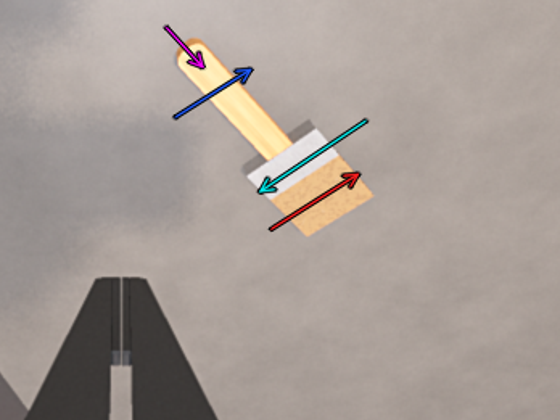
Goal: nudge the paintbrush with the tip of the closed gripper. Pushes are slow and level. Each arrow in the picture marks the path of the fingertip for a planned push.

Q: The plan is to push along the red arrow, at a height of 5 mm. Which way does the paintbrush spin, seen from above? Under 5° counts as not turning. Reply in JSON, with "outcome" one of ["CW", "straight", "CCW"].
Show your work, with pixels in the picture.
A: The push goes from (271, 229) to (357, 174).
In the picture, it goes mostly right.
The center of mass is at (282, 153).
The push's line passes below the center of mass.
Pushing right, below the center of mass, turns it counterclockwise.
Answer: {"outcome": "CCW"}
